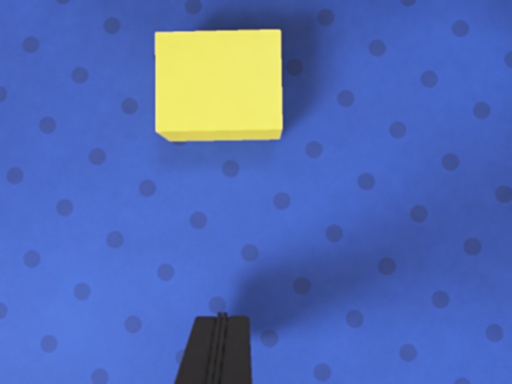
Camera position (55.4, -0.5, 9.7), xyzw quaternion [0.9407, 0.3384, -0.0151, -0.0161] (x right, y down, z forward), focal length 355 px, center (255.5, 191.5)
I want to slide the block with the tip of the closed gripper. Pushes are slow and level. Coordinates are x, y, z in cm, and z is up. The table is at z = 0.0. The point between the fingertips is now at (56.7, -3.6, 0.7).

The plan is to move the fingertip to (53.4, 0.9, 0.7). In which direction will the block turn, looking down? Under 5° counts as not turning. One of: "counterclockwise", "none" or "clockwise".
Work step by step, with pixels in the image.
The push goes from (223, 333) to (238, 114).
In the image, it goes mostly up.
The center of mass is at (221, 89).
The push's line passes right of the center of mass.
Pushing up, right of the center of mass, turns it counterclockwise.
Answer: counterclockwise

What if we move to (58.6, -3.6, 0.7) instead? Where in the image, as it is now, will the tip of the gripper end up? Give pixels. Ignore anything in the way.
(281, 382)
